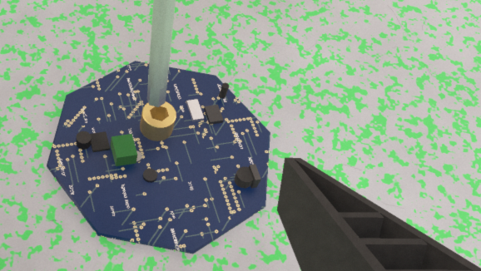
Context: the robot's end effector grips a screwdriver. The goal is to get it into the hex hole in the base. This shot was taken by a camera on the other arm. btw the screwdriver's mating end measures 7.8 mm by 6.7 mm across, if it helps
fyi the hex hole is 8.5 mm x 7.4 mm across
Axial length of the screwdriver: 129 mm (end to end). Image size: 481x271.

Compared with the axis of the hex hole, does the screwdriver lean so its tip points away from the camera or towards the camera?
towards

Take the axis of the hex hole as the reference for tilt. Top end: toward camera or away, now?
away

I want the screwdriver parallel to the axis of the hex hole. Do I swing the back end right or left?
right

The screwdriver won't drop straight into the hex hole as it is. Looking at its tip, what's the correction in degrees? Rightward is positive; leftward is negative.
-4.8°

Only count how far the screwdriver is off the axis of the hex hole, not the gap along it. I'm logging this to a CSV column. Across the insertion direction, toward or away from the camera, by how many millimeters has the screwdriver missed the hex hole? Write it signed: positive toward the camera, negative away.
0.8

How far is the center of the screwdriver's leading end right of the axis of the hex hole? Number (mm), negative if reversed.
-2.3

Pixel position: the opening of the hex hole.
(159, 113)

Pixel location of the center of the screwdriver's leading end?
(155, 101)

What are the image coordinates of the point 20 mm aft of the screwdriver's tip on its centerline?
(159, 62)

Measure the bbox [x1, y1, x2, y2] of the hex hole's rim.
[149, 105, 168, 120]

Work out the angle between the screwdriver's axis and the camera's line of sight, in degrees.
48.2

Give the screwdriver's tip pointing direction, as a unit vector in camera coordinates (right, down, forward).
[-0.01, 0.64, 0.76]

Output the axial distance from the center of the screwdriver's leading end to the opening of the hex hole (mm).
8.1

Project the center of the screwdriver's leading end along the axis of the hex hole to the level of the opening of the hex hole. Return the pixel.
(153, 113)

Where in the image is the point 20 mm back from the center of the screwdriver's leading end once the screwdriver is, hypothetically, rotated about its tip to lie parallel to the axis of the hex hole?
(162, 69)
